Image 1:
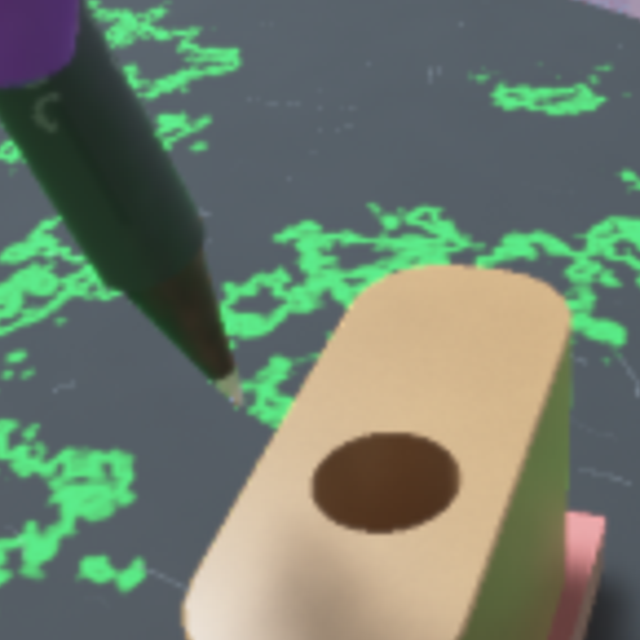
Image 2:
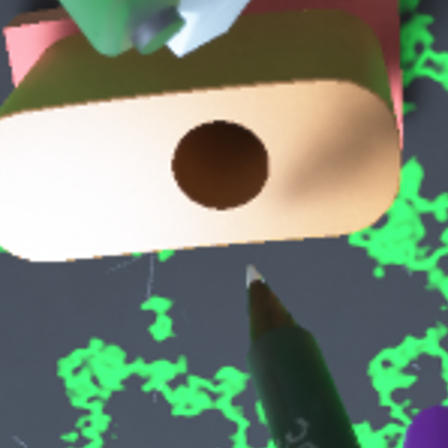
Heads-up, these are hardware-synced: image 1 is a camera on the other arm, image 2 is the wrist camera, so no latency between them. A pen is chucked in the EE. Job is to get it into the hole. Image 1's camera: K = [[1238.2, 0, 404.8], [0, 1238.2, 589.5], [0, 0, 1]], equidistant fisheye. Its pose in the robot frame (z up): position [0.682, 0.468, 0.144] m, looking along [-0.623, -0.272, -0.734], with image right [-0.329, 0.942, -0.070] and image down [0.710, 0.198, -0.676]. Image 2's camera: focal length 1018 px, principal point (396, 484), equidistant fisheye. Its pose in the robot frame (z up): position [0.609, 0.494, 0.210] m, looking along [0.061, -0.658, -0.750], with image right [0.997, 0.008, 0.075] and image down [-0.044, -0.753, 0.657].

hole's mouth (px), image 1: (385, 480)
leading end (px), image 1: (241, 403)
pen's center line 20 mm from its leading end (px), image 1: (161, 267)
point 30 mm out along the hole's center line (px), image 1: (359, 235)
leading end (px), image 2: (249, 267)
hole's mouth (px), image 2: (220, 166)
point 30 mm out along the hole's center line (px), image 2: (204, 252)
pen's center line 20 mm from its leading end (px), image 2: (278, 344)
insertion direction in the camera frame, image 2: [-0.07, -0.66, 0.75]
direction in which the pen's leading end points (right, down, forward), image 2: [-0.31, -0.71, 0.63]
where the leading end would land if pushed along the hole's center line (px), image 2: (252, 234)
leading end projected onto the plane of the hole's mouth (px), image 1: (258, 486)
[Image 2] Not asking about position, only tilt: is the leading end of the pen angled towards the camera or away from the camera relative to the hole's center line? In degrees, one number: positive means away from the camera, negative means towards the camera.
-4
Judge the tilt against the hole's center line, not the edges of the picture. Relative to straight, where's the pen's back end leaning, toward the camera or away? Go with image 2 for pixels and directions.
It's leaning away from the camera.
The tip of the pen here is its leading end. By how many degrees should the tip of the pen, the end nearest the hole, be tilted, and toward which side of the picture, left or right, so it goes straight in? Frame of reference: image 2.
15° to the right
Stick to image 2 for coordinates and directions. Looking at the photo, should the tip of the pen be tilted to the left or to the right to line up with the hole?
To the right.
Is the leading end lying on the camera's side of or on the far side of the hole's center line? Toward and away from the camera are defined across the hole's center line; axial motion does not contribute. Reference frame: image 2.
far side
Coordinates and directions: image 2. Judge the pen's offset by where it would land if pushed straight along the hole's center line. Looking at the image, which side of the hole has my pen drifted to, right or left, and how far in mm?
Right, 6.8 mm
